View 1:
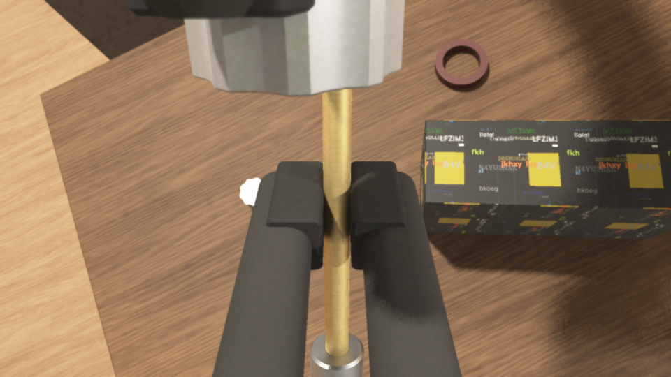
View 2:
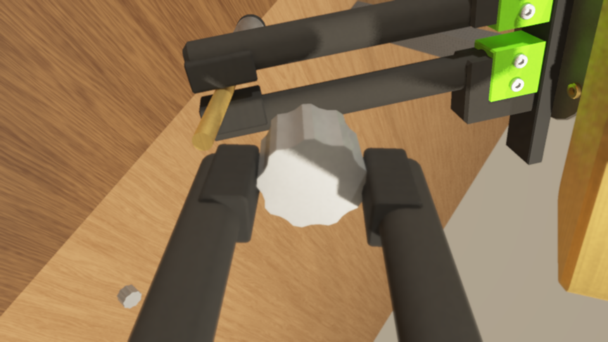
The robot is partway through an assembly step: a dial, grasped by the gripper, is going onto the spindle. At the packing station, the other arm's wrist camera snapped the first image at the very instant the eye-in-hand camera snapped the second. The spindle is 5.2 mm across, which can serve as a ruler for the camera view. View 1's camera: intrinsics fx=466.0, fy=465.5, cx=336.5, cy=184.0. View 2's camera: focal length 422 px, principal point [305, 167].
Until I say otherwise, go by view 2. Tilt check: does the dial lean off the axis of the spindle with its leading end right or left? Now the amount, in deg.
4° left
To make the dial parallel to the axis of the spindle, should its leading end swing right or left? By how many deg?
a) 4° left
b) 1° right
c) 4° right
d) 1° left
c
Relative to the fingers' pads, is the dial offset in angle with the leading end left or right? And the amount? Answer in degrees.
4° left
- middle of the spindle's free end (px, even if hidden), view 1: [336, 46]
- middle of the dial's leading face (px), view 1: [298, 68]
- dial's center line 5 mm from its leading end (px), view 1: [296, 22]
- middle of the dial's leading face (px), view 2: [309, 147]
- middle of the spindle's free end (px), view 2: [202, 141]
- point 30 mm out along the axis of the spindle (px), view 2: [166, 224]
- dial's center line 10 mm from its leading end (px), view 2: [311, 170]
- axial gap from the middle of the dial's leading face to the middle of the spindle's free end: 1 mm
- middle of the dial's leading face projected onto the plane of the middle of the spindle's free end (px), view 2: [309, 145]
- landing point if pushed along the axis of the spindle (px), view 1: [298, 75]
